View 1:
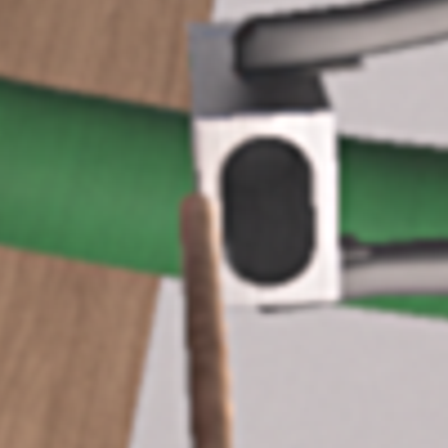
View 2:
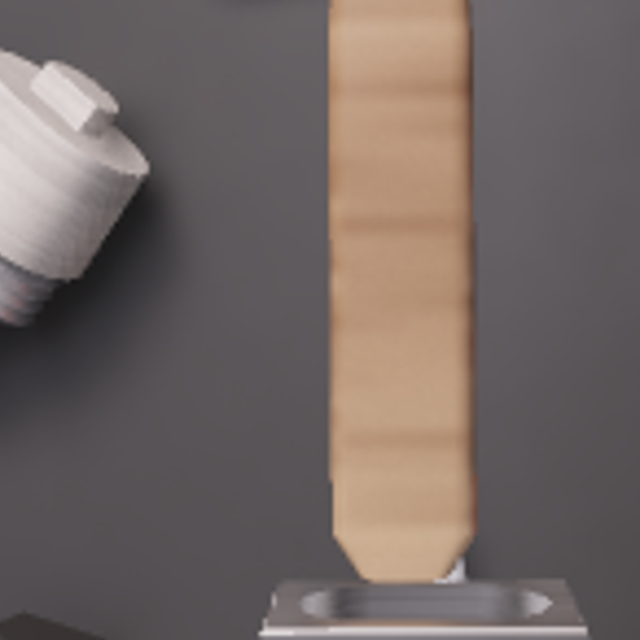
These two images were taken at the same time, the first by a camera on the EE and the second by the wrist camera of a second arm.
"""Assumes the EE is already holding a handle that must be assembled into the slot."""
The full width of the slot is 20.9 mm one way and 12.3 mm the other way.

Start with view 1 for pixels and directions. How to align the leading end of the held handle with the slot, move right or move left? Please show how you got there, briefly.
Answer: Leading end at (197, 228), slot at (268, 212)
Gap along the axis ≈ 0.2 mm
Pushed straight in, it lands at (197, 228)
Its miss has a component of 72.3 px left
Scale that way ≈ 7.97 px/mm
Offset = 72.3 / 7.97 = 9.1 mm
=> right

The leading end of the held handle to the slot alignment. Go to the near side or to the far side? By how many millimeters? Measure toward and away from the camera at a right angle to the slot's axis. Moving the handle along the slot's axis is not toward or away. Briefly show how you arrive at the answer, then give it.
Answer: View 1: leading end at (197, 228), slot at (268, 212)
View 2: leading end at (405, 577), slot at (423, 602)
Let g be the gap along the axis, d the offset away from view 1's camera, and s the offset to the right in view 1
s ≈ -9.1 mm
In view 1 it looks 0.5 mm out along the axis: 0.38 g + 0.92 d + 0.05 s = 0.5
In view 2 it looks 2.2 mm out along the axis: 0.97 g - 0.02 d - 0.23 s = 2.2
Solving: g = 0.1 mm, d = 1.0 mm
=> 1.0 mm to the near side

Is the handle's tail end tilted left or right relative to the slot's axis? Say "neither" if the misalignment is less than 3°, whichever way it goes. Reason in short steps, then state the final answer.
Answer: Leading end at (197, 228)
50 mm back along its center line: (211, 430)
If it were straight, that would be at (211, 430)
The difference has a component of 0.5 px left
At about 10.37 px/mm, that's 0.5 / 10.37 = 0.0 mm
Its tail end leans asin(0.0 / 50) = 0° that way
=> neither
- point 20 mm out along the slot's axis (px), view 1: (280, 279)
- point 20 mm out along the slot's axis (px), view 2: (421, 364)
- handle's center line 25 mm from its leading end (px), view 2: (402, 298)
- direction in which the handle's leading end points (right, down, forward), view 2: [0.01, 1.00, 0.00]
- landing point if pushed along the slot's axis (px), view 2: (405, 578)

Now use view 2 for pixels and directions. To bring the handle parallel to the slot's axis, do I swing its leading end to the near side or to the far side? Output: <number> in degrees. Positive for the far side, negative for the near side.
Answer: 0
